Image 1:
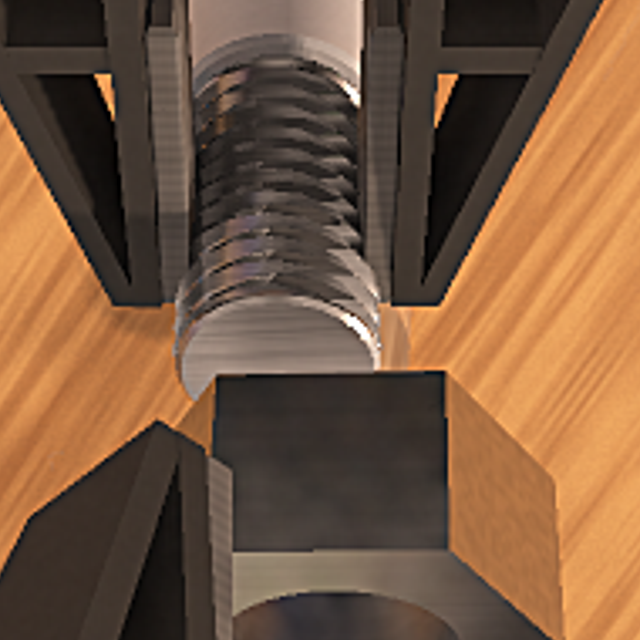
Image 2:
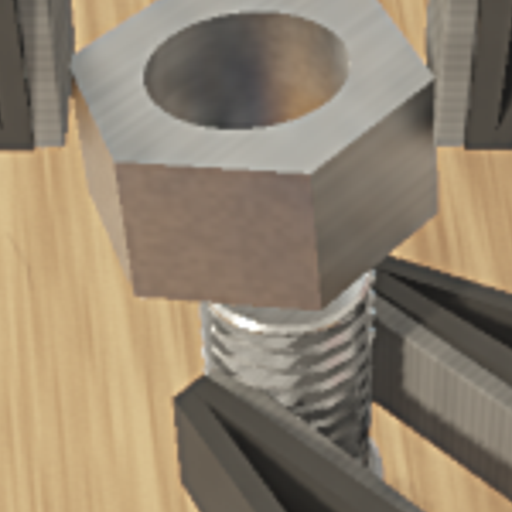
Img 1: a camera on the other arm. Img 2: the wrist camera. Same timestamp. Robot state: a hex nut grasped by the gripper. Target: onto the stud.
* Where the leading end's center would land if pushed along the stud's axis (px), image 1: (337, 353)
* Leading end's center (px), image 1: (340, 479)

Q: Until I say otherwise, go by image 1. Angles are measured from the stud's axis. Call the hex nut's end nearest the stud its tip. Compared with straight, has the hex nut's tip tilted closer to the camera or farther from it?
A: Closer to the camera.
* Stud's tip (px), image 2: (285, 266)
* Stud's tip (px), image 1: (277, 370)
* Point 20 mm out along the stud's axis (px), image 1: (277, 590)
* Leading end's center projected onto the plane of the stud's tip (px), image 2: (264, 303)

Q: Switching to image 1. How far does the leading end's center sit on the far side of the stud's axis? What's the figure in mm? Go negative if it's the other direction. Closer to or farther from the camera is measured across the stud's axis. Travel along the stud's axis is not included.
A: -2

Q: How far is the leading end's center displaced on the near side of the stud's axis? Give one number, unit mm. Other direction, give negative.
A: +2
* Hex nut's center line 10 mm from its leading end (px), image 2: (250, 105)
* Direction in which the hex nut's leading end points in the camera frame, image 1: [0.03, -0.79, 0.61]
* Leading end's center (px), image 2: (260, 204)
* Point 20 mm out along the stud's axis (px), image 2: (279, 93)

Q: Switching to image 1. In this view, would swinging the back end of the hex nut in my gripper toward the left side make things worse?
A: Yes

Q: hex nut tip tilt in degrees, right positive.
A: 2.0
